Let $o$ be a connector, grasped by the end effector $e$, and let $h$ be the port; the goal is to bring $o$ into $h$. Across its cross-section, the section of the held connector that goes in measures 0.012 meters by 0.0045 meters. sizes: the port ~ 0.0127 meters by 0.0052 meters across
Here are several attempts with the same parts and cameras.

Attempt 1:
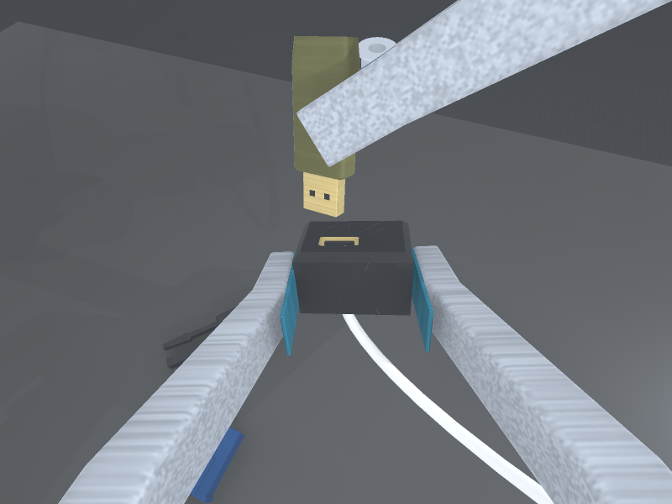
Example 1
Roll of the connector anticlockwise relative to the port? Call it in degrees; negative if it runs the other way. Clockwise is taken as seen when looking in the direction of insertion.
-27
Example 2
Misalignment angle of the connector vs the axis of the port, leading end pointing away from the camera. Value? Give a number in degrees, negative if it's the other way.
-4
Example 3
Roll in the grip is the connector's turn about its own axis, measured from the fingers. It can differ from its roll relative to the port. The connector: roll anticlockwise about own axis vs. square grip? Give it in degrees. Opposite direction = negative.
-27
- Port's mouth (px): (338, 241)
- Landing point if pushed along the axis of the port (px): (326, 240)

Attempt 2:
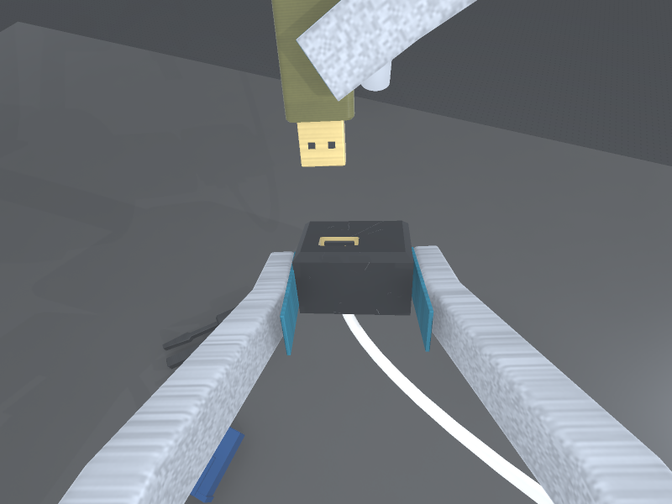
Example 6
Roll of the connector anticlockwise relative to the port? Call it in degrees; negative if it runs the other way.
1
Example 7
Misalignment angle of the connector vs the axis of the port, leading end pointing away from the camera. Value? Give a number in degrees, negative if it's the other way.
-2
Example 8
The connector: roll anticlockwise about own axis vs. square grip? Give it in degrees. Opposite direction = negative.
-11
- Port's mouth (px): (338, 241)
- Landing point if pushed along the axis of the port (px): (330, 244)

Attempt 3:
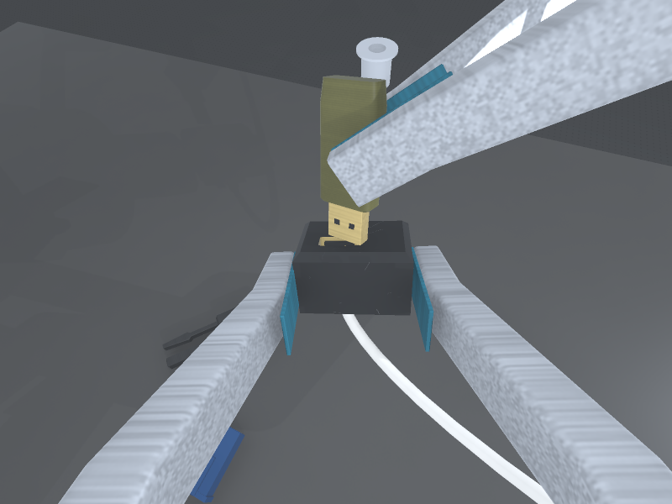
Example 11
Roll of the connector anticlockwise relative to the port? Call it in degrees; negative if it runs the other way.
-29
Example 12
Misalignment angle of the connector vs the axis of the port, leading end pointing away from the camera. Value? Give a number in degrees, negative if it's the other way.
-2
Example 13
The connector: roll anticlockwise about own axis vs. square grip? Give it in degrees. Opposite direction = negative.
-29
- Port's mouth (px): (338, 241)
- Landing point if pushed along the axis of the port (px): (347, 241)

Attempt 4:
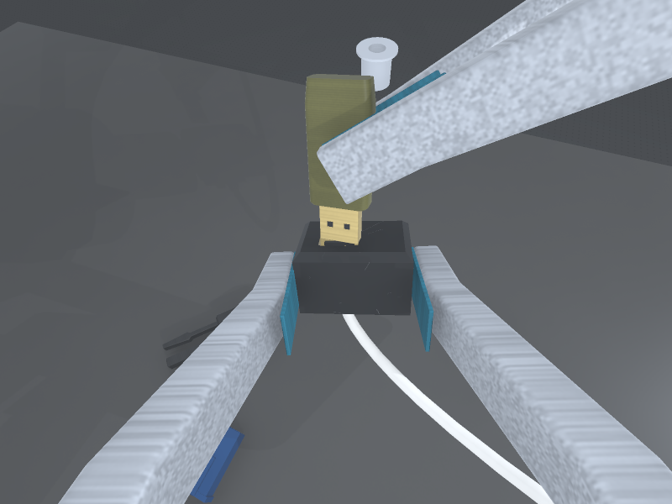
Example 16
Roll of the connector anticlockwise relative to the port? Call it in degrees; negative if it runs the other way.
-13
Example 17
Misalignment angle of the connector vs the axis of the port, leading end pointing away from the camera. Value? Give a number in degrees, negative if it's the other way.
0
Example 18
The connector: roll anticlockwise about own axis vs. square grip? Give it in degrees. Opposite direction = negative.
-13
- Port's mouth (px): (338, 241)
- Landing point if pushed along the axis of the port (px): (341, 244)

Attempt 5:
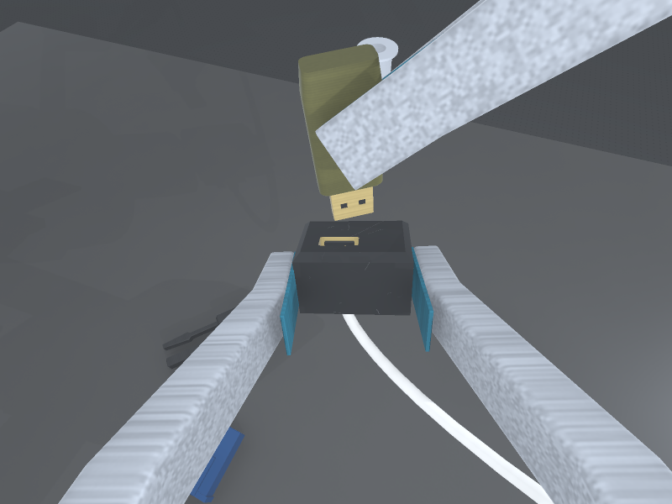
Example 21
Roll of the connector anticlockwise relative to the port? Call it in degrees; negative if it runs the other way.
15
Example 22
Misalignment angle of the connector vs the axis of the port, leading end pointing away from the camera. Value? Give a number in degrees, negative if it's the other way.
20
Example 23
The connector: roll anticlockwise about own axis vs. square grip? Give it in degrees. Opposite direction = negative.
15
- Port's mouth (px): (338, 241)
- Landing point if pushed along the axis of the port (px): (353, 241)

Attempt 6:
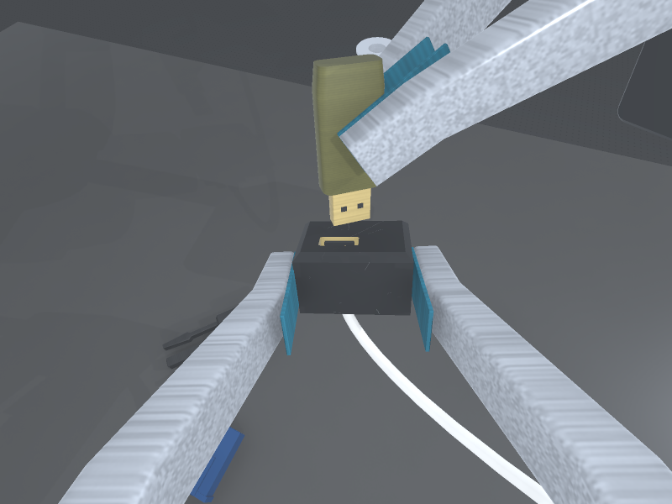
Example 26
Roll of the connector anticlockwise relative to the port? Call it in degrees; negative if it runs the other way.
23
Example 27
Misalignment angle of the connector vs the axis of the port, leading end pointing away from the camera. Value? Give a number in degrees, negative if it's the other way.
7
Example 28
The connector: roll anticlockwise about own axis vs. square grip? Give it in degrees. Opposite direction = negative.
0
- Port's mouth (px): (338, 241)
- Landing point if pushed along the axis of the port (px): (350, 235)

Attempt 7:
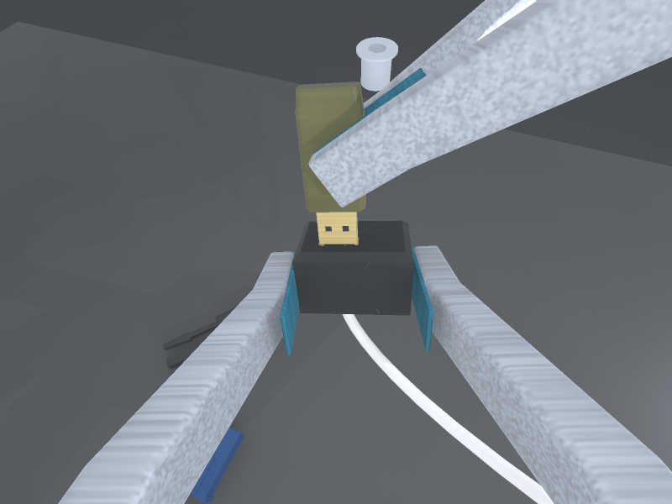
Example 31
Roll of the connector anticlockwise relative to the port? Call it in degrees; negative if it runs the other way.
0
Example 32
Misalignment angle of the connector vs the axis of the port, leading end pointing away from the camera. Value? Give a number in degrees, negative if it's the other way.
0
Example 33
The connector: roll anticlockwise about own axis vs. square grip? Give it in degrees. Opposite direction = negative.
0
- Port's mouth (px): (338, 241)
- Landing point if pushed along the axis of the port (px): (338, 241)

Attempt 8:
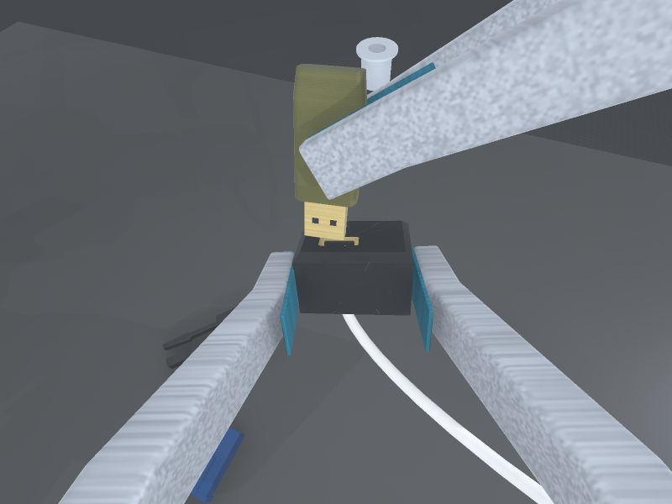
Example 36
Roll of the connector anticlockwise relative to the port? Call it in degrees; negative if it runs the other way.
-5
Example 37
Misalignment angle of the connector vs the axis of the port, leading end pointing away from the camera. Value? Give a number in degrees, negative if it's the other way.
1
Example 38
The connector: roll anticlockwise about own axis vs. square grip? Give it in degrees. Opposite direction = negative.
0
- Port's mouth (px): (338, 241)
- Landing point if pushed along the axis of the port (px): (326, 248)
